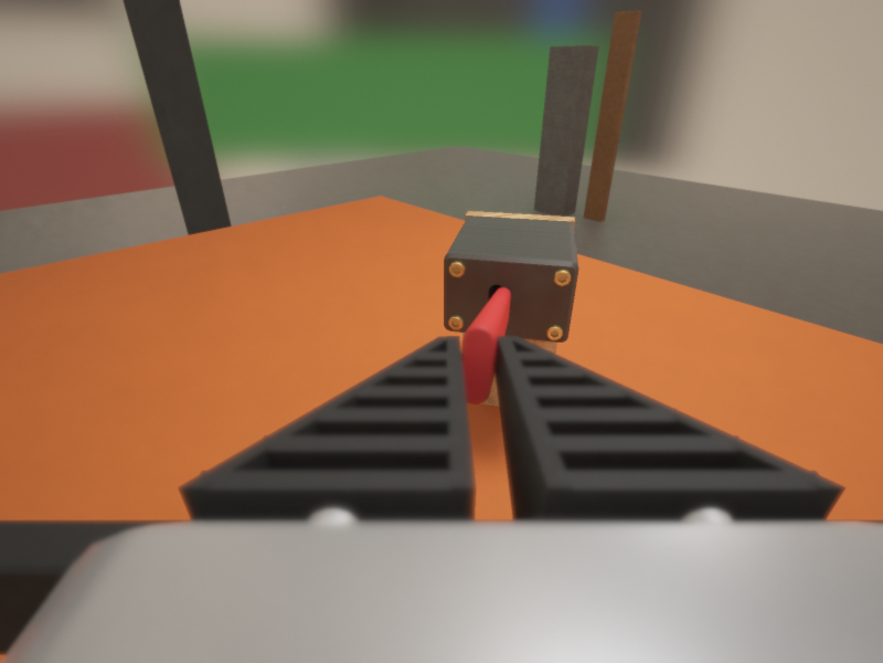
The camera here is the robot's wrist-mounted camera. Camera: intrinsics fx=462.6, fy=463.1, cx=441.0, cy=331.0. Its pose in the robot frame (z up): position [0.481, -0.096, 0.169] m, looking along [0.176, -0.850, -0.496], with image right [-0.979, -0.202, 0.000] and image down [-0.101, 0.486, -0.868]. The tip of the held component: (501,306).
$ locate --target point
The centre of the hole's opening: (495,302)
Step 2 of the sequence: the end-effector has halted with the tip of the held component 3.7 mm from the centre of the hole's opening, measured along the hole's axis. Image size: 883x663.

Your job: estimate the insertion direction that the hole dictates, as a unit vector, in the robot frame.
[0.00, -1.00, 0.00]

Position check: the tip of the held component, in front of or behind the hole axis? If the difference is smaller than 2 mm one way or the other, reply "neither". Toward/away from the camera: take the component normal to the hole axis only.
neither

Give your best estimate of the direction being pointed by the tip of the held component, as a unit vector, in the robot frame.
[0.01, -0.94, -0.34]

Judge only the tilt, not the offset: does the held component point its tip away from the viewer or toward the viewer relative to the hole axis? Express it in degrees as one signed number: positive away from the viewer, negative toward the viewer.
+20
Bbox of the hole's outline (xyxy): [487, 284, 504, 319]
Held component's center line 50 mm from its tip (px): (492,328)
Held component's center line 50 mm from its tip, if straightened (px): (484,385)
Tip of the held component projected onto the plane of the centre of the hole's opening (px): (502,302)
